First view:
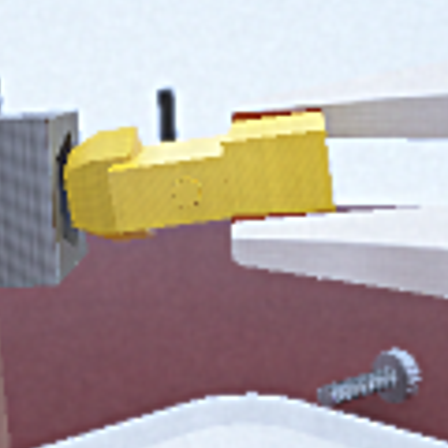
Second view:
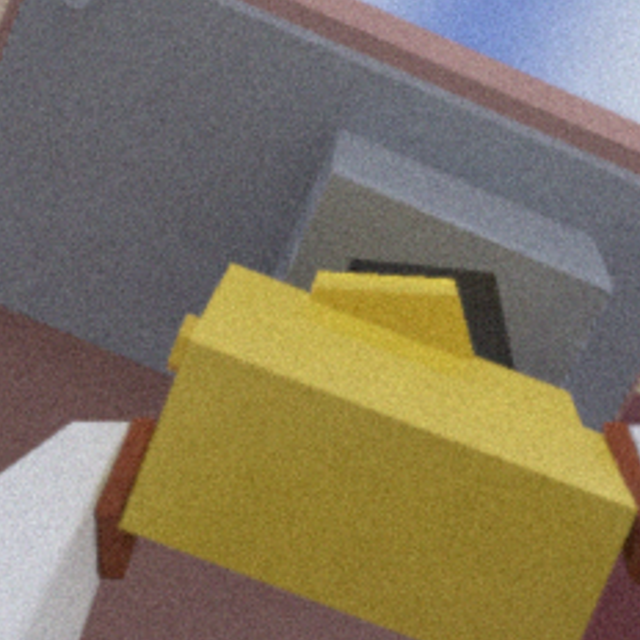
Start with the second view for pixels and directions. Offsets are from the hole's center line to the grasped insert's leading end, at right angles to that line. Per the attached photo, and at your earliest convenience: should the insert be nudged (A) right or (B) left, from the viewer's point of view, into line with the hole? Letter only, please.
A
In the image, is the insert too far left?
Yes
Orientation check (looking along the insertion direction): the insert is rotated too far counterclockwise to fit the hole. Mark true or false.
True
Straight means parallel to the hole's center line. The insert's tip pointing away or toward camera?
away
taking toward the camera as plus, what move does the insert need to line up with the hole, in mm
-1.3 mm
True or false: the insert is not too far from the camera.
True
